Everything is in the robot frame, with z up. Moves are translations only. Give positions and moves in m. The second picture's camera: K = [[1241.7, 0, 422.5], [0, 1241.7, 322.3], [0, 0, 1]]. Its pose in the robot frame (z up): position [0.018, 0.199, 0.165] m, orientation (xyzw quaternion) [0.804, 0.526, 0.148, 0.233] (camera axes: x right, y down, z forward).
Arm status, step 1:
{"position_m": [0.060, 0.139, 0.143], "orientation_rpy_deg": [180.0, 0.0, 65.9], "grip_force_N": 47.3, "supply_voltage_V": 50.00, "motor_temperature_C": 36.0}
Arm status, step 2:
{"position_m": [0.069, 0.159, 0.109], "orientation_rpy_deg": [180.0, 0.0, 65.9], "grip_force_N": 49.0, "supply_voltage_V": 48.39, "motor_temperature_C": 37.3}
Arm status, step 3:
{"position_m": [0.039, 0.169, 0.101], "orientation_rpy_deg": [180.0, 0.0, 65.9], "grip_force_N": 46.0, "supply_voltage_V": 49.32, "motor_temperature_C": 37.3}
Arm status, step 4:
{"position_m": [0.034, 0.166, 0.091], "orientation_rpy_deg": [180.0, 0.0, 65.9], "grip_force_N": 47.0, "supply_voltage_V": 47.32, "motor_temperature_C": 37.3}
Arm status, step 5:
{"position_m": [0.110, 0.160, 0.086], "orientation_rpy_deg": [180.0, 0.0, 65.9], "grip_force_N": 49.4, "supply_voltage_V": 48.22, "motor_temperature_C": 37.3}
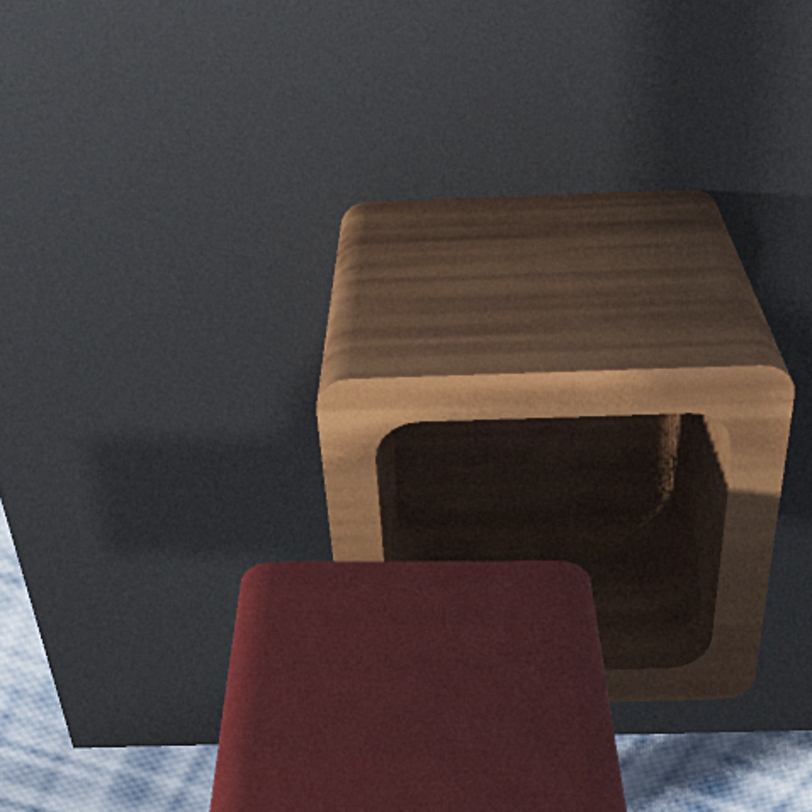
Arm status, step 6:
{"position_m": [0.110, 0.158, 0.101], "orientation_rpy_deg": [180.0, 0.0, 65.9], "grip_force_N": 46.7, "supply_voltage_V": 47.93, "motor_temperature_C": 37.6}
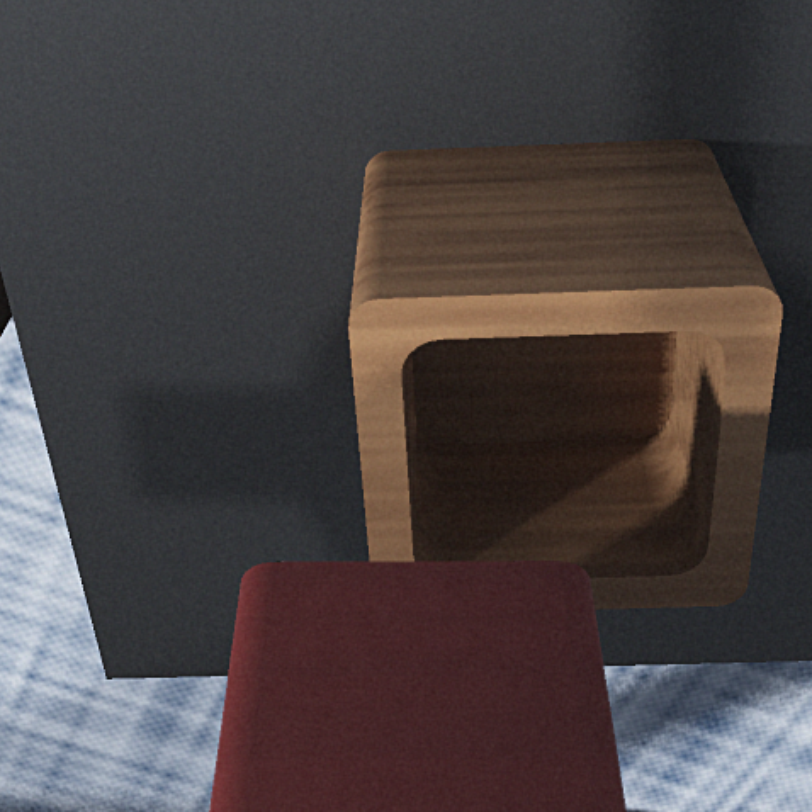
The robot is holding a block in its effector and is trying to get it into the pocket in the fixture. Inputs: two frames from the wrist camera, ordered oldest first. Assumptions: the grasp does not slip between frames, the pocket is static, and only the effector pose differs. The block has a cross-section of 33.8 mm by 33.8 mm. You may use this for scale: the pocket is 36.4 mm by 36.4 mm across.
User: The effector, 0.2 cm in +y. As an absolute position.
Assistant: [0.110, 0.160, 0.101]
